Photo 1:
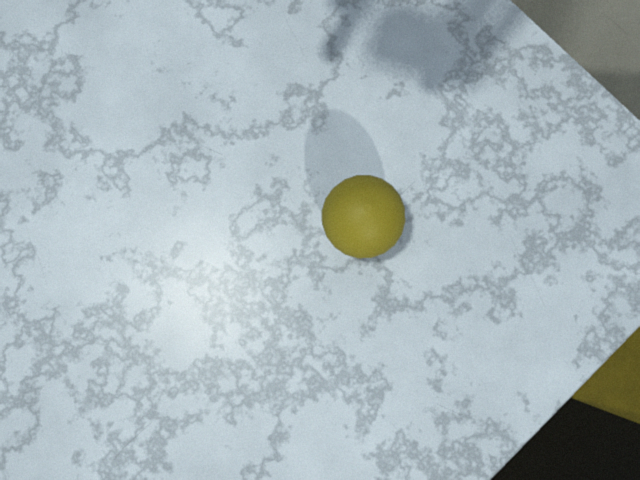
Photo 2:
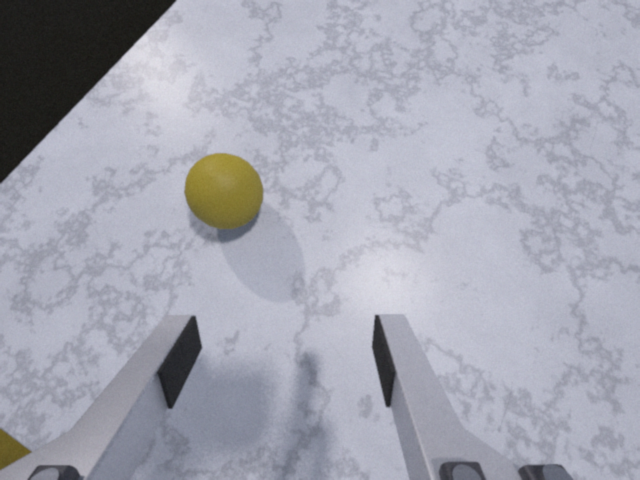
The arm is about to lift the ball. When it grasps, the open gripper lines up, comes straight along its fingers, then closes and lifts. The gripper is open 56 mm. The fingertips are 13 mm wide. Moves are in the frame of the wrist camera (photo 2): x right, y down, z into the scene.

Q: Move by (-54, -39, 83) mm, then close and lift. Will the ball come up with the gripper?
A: No

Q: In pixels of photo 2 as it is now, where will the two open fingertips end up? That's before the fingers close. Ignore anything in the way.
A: (167, 224) and (260, 224)

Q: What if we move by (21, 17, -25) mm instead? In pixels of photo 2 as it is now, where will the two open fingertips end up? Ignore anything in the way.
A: (244, 436) and (479, 434)

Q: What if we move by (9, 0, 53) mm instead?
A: (260, 298) and (371, 298)
